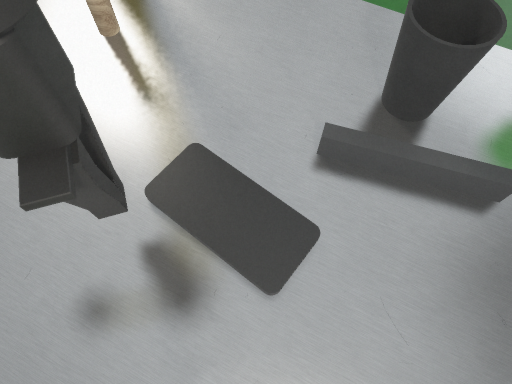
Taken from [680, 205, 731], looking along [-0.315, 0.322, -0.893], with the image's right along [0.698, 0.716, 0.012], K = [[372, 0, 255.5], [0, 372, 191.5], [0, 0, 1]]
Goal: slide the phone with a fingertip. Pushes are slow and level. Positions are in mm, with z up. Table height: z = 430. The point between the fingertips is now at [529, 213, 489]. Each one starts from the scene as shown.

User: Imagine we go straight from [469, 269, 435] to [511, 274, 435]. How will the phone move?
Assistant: It slides along with almost no turn.

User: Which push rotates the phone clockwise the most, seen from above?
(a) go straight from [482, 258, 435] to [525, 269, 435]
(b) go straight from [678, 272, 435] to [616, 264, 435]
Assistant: (b)

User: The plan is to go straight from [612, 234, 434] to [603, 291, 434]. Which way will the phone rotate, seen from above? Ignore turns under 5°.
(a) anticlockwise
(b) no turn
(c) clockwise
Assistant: a

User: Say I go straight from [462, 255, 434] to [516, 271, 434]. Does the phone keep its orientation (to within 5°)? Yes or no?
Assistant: Yes

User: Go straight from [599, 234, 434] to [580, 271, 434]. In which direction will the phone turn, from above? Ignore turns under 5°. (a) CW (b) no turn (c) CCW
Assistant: b
